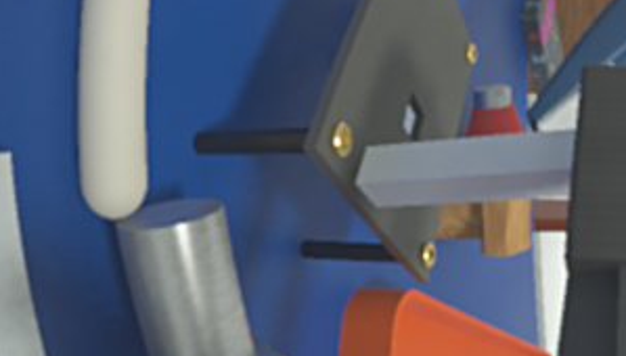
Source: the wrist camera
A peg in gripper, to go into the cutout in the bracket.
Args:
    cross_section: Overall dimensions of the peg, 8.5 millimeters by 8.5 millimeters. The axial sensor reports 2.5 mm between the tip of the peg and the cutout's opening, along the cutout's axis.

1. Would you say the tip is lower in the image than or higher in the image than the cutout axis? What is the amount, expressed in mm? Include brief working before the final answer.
Tip at (371, 177), cutout at (414, 119)
Gap along the axis ≈ 2.5 mm
Pushed straight in, it lands at (360, 177)
Its miss has a component of 56.3 px down in the image
Scale that way ≈ 4.59 px/mm
Offset = 56.3 / 4.59 = 12.3 mm
Final answer: 12.3 mm lower
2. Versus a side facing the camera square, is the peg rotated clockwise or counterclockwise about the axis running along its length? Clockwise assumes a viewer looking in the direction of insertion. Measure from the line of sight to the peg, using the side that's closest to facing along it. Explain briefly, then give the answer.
Across its tip, its midline runs from (366, 195) to (376, 159)
Square to the camera, that would run from (373, 198) to (370, 155)
So it's rolled about 36° clockwise
Final answer: clockwise
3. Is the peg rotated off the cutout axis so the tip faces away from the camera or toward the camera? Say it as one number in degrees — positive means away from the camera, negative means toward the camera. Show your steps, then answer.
If it were straight, the peg would be seen about 63° from end-on
It's seen about 58° from end-on
Its rear end leans 63 - 58 = 5° toward the camera, so its tip points away from the camera
Final answer: 5
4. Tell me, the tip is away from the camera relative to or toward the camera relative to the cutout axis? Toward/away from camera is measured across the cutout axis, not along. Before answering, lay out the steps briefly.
Tip at (371, 177), cutout at (414, 119)
Gap along the axis ≈ 2.5 mm
Pushed straight in, it lands at (360, 177)
Its miss has a component of 54.5 px toward the camera
Scale that way ≈ 1.94 px/mm
Offset = 54.5 / 1.94 = 28.1 mm
Final answer: toward
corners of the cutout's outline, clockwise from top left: (412, 90), (424, 115), (416, 147), (402, 123)
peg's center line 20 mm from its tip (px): (461, 170)
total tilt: 6°
